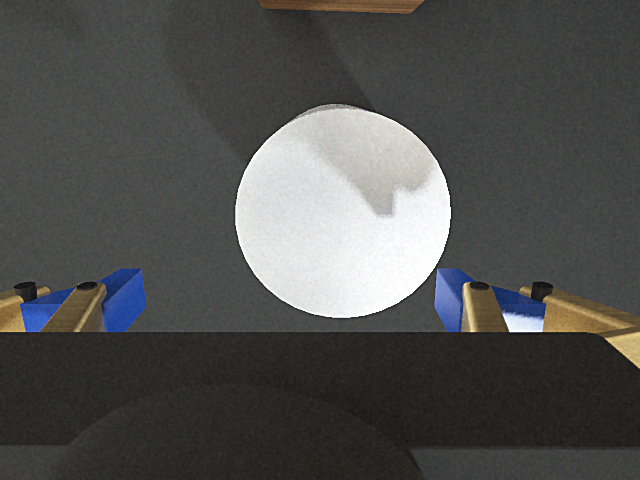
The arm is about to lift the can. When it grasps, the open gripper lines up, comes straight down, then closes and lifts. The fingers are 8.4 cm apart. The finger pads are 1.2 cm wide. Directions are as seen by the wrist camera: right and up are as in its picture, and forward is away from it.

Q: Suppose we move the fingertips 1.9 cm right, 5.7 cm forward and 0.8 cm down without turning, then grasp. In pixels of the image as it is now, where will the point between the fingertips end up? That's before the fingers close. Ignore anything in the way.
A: [345, 292]

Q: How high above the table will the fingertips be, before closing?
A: 8.9 cm

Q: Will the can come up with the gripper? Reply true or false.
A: false

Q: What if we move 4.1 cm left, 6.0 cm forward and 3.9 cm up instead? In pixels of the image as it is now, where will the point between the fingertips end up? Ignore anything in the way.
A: [201, 180]

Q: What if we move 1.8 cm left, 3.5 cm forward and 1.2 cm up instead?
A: [245, 245]
